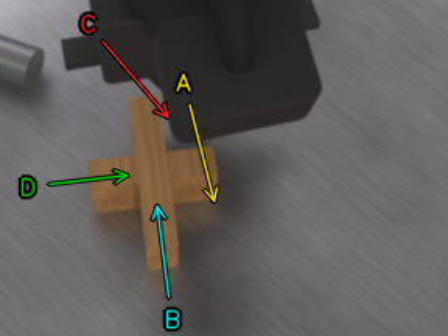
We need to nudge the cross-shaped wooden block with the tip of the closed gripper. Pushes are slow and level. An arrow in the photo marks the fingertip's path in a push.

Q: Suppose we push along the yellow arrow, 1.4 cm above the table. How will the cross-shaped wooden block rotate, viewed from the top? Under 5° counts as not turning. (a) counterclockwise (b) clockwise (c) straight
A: b
